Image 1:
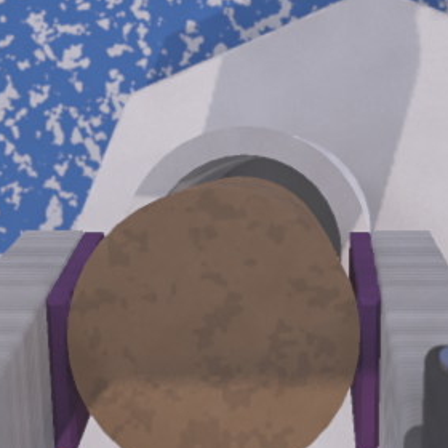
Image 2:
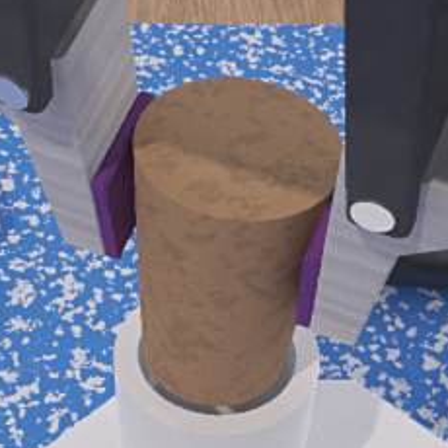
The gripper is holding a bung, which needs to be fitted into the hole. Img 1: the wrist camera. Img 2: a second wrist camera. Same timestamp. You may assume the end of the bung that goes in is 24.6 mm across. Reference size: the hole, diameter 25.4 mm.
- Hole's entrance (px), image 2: (217, 353)
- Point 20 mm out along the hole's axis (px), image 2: (222, 259)
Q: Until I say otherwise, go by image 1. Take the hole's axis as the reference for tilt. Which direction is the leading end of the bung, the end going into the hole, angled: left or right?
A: left
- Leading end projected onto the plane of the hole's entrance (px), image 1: (243, 262)
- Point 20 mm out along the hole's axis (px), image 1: (222, 267)
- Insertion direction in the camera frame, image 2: [-0.05, 0.61, 0.79]
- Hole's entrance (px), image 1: (244, 252)
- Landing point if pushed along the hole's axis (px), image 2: (213, 358)
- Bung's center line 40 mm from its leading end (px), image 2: (239, 145)
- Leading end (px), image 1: (241, 264)
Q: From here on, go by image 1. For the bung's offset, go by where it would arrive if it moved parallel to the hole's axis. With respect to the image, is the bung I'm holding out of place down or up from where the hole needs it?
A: down
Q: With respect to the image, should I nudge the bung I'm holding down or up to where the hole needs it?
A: up
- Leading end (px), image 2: (214, 346)
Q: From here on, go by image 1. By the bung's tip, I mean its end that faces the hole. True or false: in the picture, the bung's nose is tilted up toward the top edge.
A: True
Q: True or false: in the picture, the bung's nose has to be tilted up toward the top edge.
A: False
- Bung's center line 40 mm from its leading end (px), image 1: (213, 334)
